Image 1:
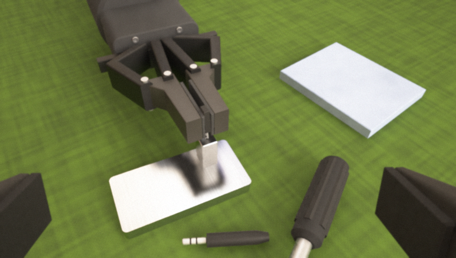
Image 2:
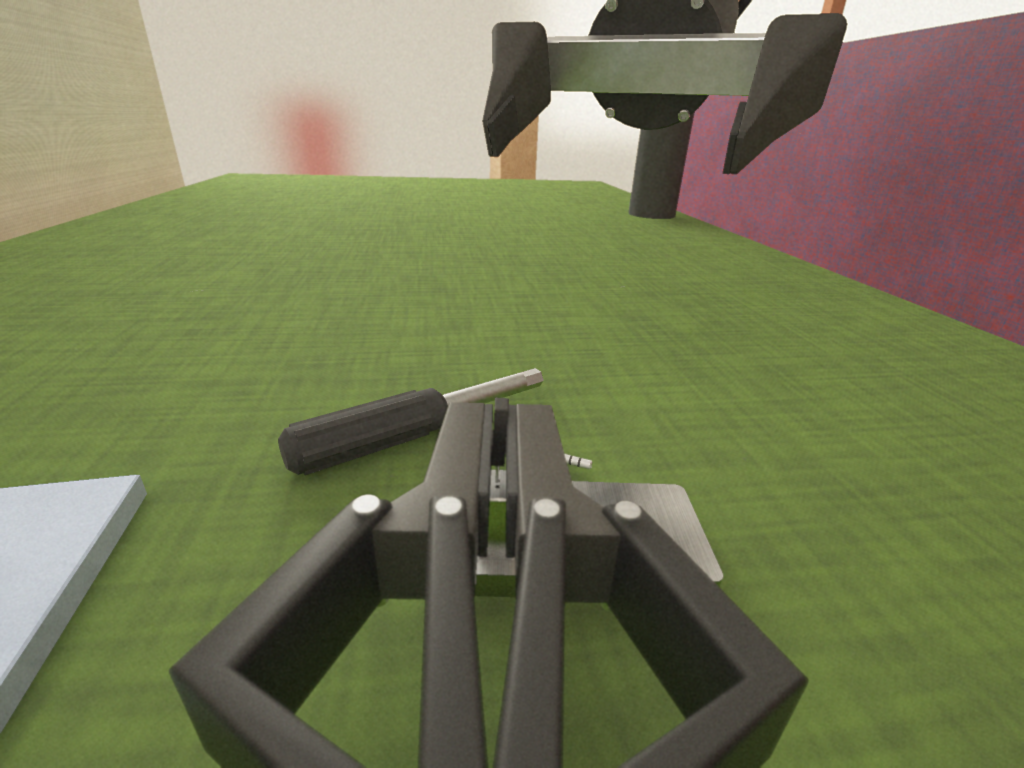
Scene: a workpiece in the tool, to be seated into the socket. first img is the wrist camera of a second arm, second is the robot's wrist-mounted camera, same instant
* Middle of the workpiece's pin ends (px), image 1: (206, 136)
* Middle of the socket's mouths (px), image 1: (206, 137)
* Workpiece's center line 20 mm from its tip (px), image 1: (205, 113)
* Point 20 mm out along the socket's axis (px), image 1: (205, 114)
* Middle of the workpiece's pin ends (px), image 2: (496, 479)
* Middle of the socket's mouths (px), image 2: (497, 483)
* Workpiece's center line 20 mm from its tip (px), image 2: (500, 417)
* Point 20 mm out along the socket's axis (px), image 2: (499, 422)
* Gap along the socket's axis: 1.1 mm
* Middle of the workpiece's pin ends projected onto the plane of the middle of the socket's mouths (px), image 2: (496, 482)
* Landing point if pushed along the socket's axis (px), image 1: (206, 137)
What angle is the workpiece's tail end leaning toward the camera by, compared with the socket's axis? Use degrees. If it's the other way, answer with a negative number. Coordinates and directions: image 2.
0
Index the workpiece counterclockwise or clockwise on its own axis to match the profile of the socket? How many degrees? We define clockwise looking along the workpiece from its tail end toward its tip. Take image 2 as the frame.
Can't tell exactly from this view: somewhere between 25° clockwise and 3° counterclockwise. A closer look or another angle would help.
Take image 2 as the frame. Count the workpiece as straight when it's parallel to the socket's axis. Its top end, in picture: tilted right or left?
right
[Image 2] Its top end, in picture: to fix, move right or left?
left
